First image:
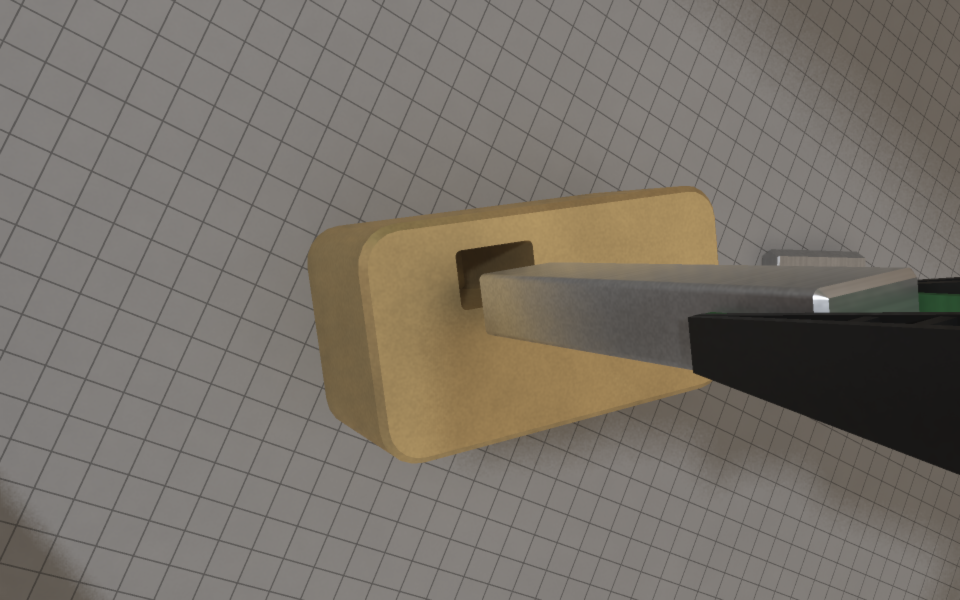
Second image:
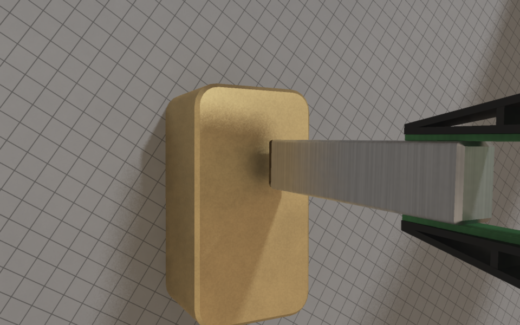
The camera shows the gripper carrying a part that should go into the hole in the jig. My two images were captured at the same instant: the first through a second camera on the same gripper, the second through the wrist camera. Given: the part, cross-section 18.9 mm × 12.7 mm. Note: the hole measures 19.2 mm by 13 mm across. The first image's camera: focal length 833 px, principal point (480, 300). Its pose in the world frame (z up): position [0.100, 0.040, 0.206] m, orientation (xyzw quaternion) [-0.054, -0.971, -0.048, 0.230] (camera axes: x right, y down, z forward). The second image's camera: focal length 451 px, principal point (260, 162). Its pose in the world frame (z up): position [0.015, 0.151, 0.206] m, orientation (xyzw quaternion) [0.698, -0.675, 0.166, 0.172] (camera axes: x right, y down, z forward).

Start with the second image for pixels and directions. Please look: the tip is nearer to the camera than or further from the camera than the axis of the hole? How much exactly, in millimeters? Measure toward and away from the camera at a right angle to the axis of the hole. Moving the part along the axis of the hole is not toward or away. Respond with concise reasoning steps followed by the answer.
The second image: tip at (283, 164), hole at (282, 163)
The first image: tip at (519, 297), hole at (497, 274)
Let g be the gap along the axis, d the offset away from the second image's camera, and s the offset downward in the second image
s ≈ 0.2 mm
In the second image it looks 0.4 mm out along the axis: 0.51 g + 0.86 d = 0.4
In the first image it looks 4.4 mm across the axis (down is positive): -0.98 d - 0.19 s = 4.4
Solving: g = 8.4 mm, d = -4.5 mm
Answer: Nearer, 4.5 mm
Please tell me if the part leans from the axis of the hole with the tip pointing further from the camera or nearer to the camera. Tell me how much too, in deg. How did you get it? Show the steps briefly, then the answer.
If it were straight, the part would be seen about 31° from end-on
It's seen about 32° from end-on
Its rear end leans 32 - 31 = 1° further from the camera, so its tip points nearer to the camera
Answer: Nearer, 1 deg
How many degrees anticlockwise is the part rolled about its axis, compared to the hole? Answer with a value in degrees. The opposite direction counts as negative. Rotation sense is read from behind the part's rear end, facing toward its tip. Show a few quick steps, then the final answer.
Across its tip, its midline runs from (283, 185) to (284, 142)
Matched to the hole, that would run from (283, 185) to (284, 142)
So it's rolled about 0°
Answer: 0
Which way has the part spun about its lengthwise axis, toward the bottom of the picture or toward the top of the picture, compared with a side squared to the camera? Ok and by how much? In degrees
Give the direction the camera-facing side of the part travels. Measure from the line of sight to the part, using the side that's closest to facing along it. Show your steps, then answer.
Across its tip, its midline runs from (283, 185) to (284, 142)
Square to the camera, that would run from (281, 185) to (285, 142)
So it's rolled about 5° toward the bottom of the picture
Answer: Down, 5 deg
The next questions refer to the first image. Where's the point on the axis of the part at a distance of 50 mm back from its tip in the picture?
(683, 312)
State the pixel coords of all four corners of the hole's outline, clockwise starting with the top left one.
(454, 251), (532, 239), (538, 296), (461, 311)
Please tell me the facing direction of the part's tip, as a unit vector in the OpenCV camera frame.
[-0.48, -0.05, 0.88]
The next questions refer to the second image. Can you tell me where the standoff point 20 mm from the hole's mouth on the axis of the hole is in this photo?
(310, 164)
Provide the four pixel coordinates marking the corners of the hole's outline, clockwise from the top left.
(269, 139), (296, 140), (296, 186), (269, 187)
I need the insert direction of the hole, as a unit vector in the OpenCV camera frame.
[-0.47, -0.02, 0.89]
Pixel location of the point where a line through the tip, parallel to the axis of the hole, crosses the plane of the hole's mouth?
(273, 163)
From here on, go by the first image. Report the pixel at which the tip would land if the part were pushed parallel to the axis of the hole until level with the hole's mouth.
(500, 295)
